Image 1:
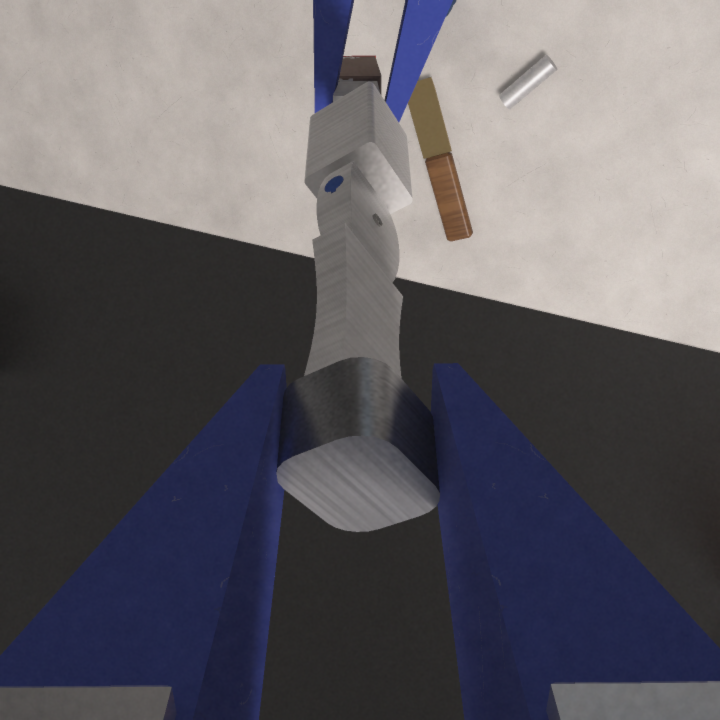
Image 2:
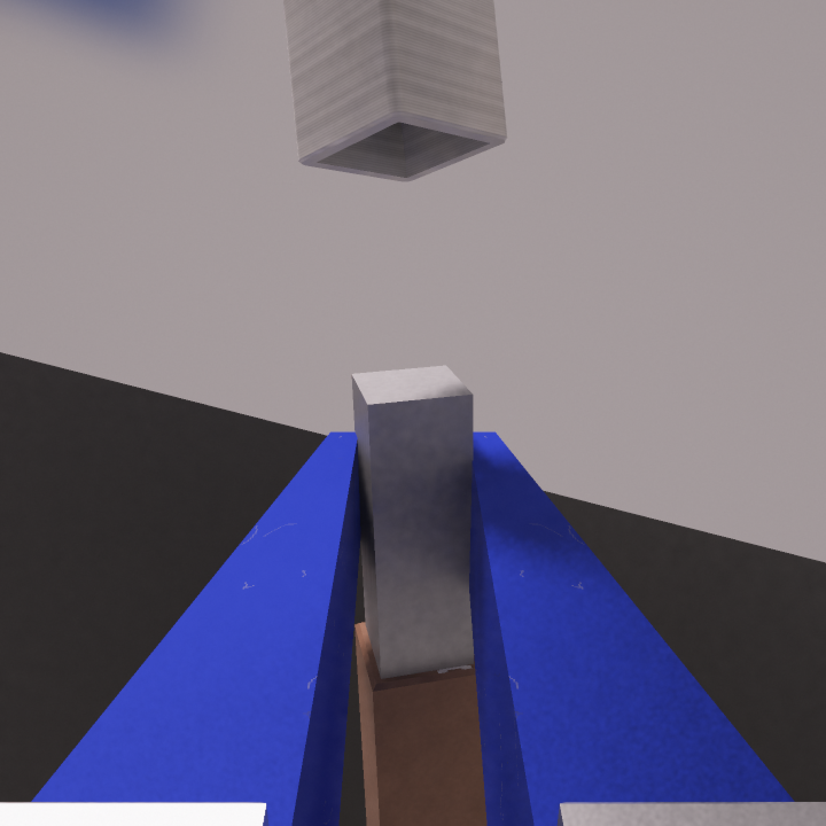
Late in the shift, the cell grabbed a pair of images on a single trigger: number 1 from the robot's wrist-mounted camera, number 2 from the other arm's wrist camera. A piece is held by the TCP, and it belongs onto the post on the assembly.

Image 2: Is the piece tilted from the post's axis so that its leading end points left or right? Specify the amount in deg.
4° right
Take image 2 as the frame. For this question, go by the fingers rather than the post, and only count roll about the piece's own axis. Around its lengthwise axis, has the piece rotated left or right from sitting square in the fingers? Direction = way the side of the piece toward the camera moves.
Right
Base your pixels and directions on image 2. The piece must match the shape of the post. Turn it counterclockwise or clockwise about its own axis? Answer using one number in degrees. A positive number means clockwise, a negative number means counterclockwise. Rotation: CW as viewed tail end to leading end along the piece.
32
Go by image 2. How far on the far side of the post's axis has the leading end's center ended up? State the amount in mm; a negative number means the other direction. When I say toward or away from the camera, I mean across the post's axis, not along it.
-2
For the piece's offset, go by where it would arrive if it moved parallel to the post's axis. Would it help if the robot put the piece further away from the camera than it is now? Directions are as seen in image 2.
Yes
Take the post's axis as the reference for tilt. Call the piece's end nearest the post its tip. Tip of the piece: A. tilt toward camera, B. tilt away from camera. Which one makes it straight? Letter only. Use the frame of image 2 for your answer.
B
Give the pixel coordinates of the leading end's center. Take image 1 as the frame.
(358,127)
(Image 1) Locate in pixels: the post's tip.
(357,120)
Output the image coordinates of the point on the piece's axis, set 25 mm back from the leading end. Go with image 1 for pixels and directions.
(359,193)
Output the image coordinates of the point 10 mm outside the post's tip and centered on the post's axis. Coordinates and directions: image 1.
(357,127)
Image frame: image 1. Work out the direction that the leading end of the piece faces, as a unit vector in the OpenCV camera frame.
[0.00, -0.73, 0.68]
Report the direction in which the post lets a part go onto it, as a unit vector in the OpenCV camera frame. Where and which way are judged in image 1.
[0.00, -0.45, 0.90]
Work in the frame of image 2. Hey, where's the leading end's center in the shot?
(403,152)
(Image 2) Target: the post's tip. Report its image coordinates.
(409,383)
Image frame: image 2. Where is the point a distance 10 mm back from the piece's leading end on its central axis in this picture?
(393,57)
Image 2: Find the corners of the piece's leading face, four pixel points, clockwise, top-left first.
(294,164), (397,112), (512,140), (407,183)
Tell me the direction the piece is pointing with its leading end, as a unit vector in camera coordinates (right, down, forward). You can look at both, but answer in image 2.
[0.10, 1.00, -0.01]
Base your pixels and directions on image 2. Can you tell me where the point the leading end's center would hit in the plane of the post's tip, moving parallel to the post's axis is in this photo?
(410,389)
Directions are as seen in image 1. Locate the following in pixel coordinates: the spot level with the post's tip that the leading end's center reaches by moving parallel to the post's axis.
(358,111)
